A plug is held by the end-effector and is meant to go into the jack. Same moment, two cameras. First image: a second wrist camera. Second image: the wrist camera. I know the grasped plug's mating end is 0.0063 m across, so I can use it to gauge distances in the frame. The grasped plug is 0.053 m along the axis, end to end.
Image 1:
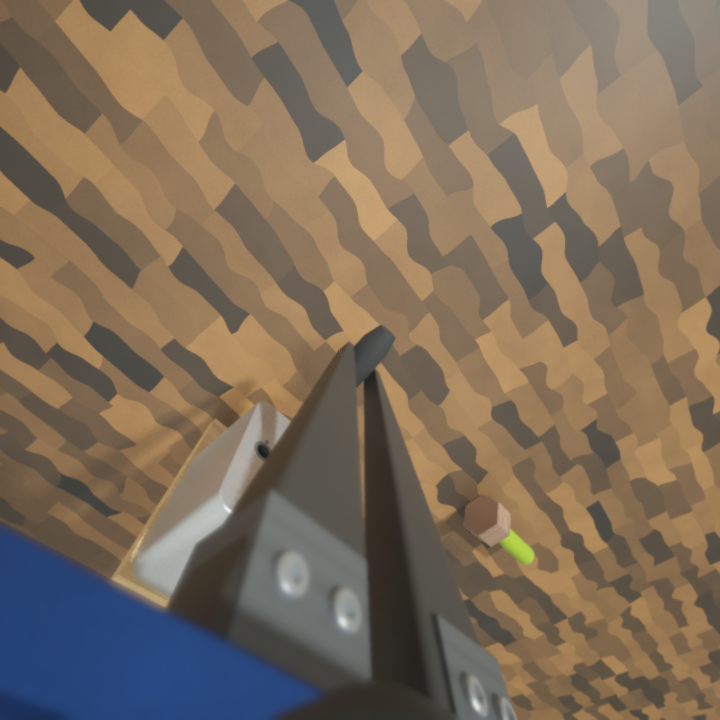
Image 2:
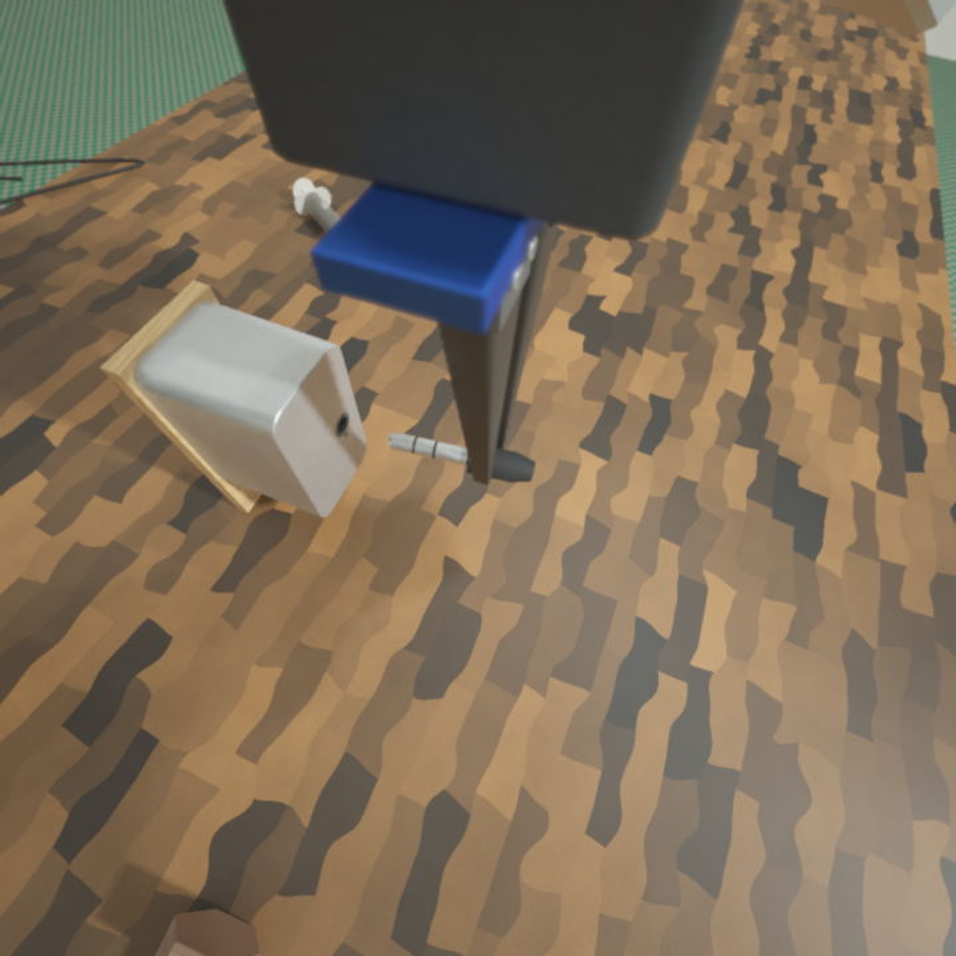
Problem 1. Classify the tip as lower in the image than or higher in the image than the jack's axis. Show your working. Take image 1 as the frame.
Tip at [299, 429], jack at [263, 451]
Gap along the axis ≈ 20.9 mm
Pushed straight in, it lands at [263, 457]
Its miss has a component of 4.8 px down in the image
Scale that way ≈ 2.38 px/mm
Offset = 4.8 / 2.38 = 2.0 mm
=> Lower
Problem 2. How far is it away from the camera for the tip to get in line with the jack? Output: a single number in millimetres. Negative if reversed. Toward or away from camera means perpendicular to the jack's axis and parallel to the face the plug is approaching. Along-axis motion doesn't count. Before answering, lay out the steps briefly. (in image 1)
Image 1: tip at [299, 429], jack at [263, 451]
Image 2: tip at [390, 439], jack at [342, 424]
Let g be the gap along the axis, d the offset away from image 1's camera, and s the offset downward in image 1
s ≈ 2.0 mm
In image 1 it looks 15.6 mm out along the axis: 0.83 g + 0.56 d = 15.6
In image 2 it looks -0.9 mm across the axis (down is positive): 0.77 d + 0.64 s = -0.9
Solving: g = 20.7 mm, d = -2.8 mm
=> 2.8
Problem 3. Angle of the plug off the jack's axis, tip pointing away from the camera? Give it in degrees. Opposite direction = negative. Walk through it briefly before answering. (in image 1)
If it were straight, the plug would be seen about 62° from end-on
It's seen about 59° from end-on
Its rear end leans 62 - 59 = 3° closer to the camera, so its tip points farther from the camera
=> 3
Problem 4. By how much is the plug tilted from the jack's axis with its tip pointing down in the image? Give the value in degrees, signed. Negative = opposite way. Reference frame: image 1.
8
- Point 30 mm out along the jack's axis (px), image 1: [314, 410]
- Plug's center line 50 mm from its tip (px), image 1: [382, 337]
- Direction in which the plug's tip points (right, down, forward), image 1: [-0.65, 0.71, 0.28]
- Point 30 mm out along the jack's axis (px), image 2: [414, 451]
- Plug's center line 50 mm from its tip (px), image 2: [524, 469]
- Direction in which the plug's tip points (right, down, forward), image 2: [-0.97, -0.22, 0.05]
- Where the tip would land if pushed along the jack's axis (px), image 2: [339, 421]
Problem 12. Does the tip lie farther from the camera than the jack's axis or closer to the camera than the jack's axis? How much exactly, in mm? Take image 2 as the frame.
Closer, 3.4 mm
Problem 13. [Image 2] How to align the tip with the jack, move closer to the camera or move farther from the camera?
Farther
